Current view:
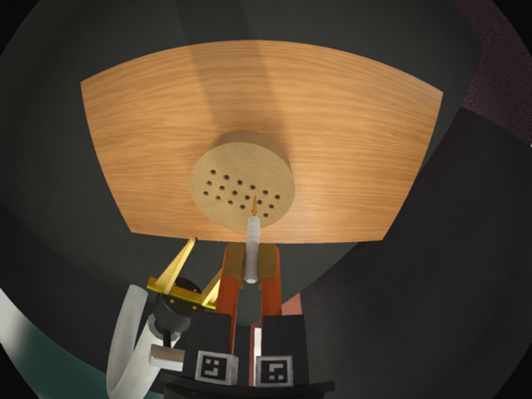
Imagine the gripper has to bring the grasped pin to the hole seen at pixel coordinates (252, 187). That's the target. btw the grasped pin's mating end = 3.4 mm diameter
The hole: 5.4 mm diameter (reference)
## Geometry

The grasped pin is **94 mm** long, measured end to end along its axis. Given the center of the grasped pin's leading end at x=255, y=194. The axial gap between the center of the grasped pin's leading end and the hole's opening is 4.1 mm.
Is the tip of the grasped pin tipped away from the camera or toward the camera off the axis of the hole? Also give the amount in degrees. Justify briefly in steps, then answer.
If it were straight, the grasped pin would be seen about 36° from end-on
It's seen about 36° from end-on
Its back end leans 36 - 36 = 0°
Answer: 0°

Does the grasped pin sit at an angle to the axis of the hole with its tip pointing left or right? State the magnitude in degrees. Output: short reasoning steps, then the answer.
Tip at x=255, y=194
50 mm back along its center line: x=253, y=232
If it were straight, that would be at x=253, y=232
The difference has a component of 0.4 px right
At about 1.25 px/mm, that's 0.4 / 1.25 = 0.3 mm
Its back end leans asin(0.3 / 50) = 0° that way
Answer: 0°

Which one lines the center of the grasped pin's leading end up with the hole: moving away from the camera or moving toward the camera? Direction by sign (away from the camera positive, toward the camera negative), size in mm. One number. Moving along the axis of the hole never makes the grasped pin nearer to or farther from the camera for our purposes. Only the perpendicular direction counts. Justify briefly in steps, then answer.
Tip at x=255, y=194, hole at x=252, y=187
Gap along the axis ≈ 4.1 mm
Pushed straight in, it lands at x=255, y=192
Its miss has a component of 4.5 px away from the camera
Scale that way ≈ 0.81 px/mm
Offset = 4.5 / 0.81 = 5.6 mm
Answer: -5.6

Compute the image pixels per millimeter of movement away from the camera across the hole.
0.8

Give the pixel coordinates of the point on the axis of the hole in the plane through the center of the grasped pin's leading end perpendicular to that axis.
x=252, y=190
